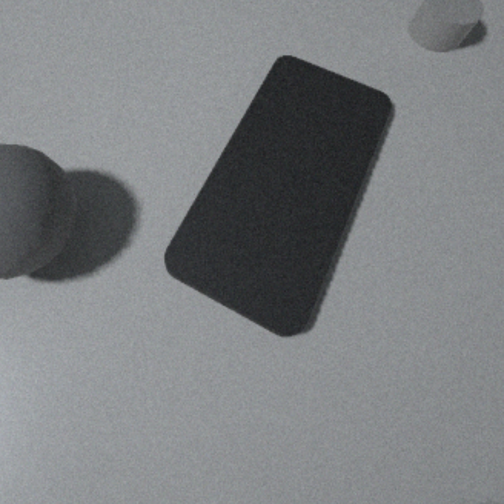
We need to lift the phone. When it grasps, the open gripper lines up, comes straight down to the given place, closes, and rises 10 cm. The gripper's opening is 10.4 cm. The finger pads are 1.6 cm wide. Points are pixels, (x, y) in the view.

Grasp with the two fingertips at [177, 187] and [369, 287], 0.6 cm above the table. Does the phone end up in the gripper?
Yes.
